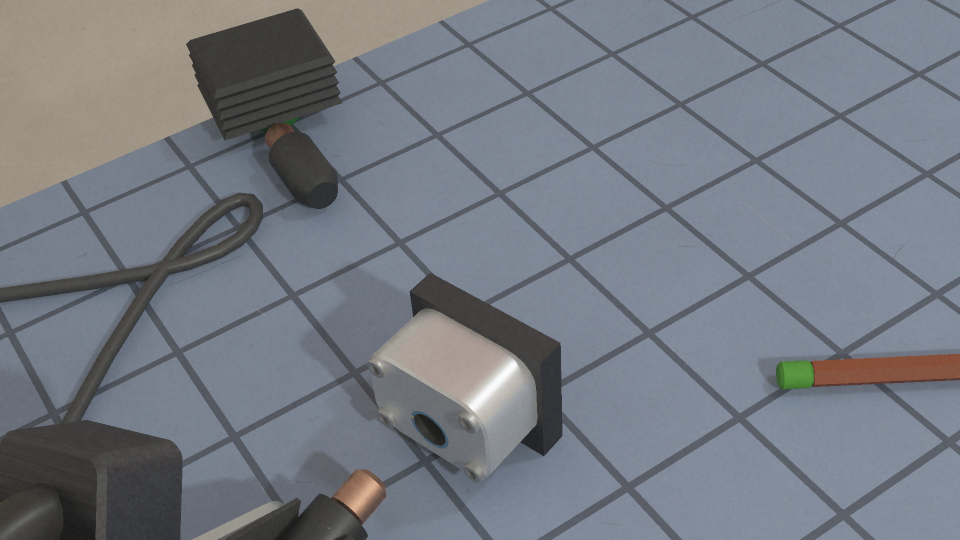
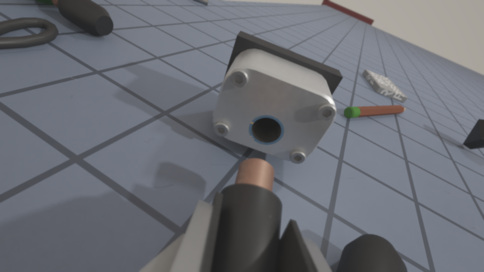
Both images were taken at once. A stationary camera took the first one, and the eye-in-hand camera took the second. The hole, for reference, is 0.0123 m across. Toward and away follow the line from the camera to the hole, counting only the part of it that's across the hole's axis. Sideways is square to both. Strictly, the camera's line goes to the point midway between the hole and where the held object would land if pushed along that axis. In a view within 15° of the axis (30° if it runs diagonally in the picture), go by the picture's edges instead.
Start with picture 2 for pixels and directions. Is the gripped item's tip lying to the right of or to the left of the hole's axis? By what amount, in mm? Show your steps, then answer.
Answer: Tip at [257, 166], hole at [266, 130]
Gap along the axis ≈ 22.9 mm
Pushed straight in, it lands at [262, 129]
Its miss has a component of 3.7 px left
Scale that way ≈ 2.44 px/mm
Offset = 3.7 / 2.44 = 1.5 mm
=> 1.5 mm left
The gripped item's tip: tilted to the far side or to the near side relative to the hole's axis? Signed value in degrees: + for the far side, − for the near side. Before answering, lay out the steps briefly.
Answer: If it were straight, the gripped item would be seen about 42° from end-on
It's seen about 50° from end-on
Its back end leans 50 - 42 = 8° to the far side, so its tip points to the near side
=> -8
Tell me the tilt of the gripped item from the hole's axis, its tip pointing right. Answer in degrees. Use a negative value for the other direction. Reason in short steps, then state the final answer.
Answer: Tip at [257, 166]
30 mm back along its center line: [239, 259]
If it were straight, that would be at [244, 252]
The difference has a component of 5.0 px left
At about 4.23 px/mm, that's 5.0 / 4.23 = 1.2 mm
Its back end leans asin(1.2 / 30) = 2° that way, so its tip points right
=> +2
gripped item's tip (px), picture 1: [374, 479]
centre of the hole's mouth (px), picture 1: [429, 429]
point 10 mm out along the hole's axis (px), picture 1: [407, 451]
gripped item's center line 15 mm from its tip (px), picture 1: [340, 518]
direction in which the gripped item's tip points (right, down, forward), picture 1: [0.61, -0.68, 0.41]
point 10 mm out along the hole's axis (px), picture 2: [264, 144]
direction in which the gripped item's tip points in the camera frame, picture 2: [0.19, -0.68, 0.71]
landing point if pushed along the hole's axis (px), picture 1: [425, 427]
